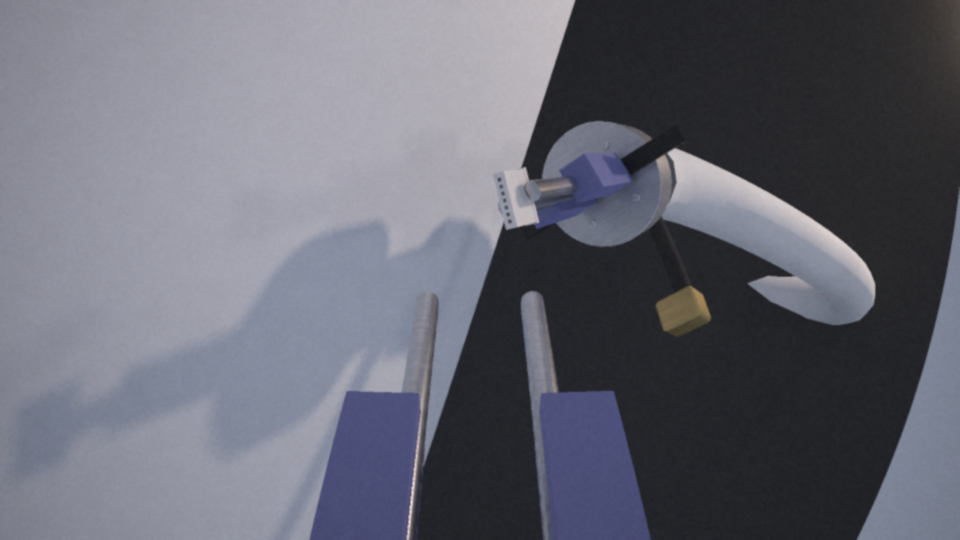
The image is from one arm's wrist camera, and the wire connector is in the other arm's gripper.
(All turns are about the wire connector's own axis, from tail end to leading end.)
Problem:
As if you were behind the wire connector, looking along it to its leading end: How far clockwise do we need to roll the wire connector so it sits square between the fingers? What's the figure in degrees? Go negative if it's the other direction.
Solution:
18
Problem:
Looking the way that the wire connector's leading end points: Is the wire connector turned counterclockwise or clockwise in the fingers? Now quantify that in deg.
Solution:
Counterclockwise, 18°
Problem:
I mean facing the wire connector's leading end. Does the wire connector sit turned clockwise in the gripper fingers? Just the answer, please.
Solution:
Yes
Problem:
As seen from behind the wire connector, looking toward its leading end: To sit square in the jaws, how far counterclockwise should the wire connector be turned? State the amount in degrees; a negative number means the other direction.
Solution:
-18
